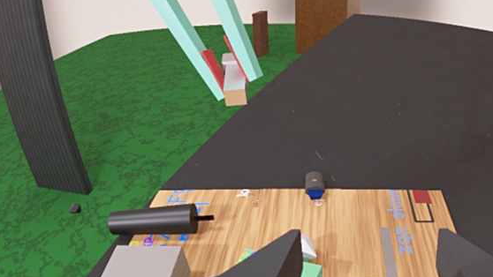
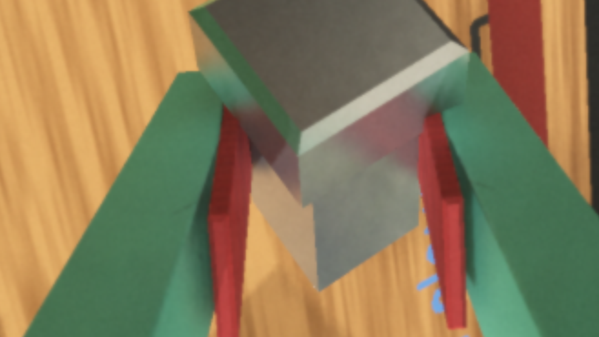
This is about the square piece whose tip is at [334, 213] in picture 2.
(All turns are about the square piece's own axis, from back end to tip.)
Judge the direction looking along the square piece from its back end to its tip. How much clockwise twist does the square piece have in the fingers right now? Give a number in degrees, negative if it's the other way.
-31

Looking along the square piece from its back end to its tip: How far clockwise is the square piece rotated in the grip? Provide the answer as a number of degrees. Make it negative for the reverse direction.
-31

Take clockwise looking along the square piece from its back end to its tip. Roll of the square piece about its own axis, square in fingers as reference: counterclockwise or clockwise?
counterclockwise
